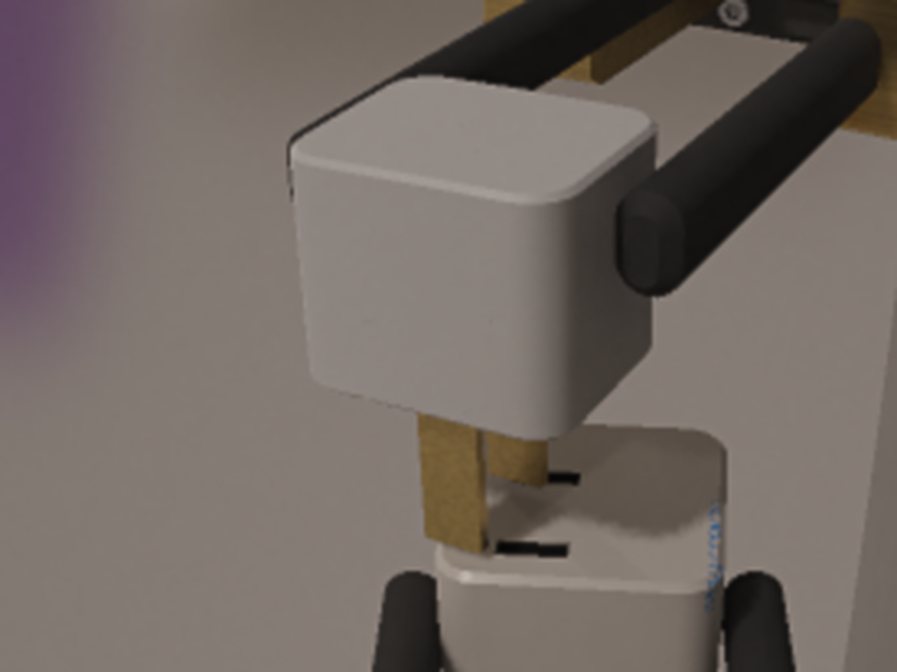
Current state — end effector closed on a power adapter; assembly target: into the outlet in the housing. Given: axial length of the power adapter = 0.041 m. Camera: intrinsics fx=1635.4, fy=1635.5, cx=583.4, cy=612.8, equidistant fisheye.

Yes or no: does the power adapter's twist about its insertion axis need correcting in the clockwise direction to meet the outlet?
No
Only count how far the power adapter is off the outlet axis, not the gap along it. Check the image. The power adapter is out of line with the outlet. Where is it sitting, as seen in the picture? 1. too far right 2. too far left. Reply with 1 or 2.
2
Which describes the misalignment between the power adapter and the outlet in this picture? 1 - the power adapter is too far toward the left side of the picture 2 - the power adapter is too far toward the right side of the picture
1
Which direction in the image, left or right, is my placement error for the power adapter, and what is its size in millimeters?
Left, 5.1 mm
